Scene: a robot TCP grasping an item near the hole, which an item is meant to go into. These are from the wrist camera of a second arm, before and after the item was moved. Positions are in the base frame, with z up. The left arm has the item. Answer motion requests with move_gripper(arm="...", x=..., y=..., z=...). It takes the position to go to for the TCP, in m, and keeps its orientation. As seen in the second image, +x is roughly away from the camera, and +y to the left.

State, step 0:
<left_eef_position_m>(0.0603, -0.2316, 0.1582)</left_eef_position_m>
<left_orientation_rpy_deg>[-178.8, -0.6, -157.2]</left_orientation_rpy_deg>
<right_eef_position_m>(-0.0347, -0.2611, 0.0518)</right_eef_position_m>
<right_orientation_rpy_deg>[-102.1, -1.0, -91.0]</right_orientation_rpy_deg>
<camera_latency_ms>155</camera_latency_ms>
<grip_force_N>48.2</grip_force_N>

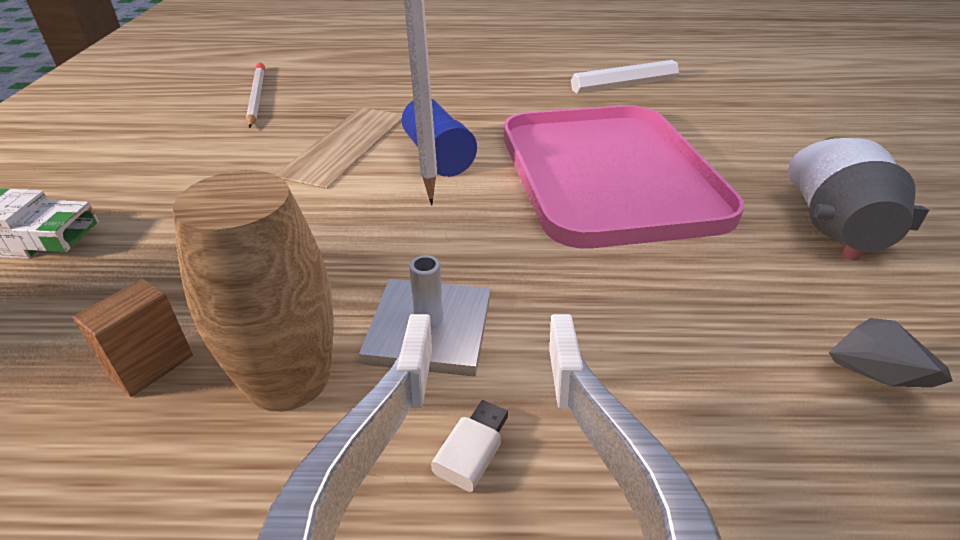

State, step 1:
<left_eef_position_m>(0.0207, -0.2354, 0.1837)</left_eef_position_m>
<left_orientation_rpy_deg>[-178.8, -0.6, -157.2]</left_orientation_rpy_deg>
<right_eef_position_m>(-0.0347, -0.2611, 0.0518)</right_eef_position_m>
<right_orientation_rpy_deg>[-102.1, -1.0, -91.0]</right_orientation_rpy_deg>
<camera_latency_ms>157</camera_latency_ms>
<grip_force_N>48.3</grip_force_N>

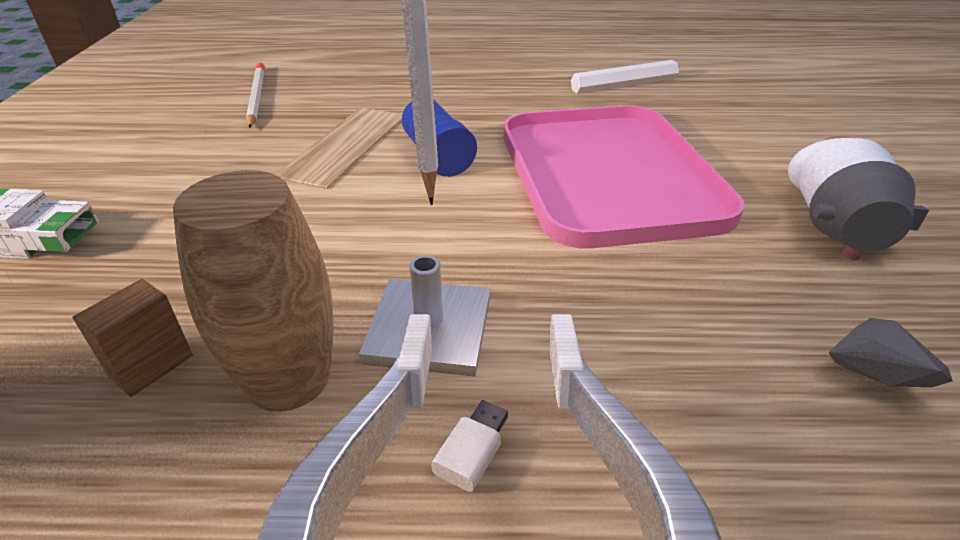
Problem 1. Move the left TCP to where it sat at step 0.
move_gripper(arm="left", x=0.0603, y=-0.2316, z=0.1582)
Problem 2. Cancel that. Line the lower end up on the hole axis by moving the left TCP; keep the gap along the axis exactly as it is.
move_gripper(arm="left", x=0.0191, y=-0.2310, z=0.1837)
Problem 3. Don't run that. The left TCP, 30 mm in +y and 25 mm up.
move_gripper(arm="left", x=0.0207, y=-0.2054, z=0.2087)
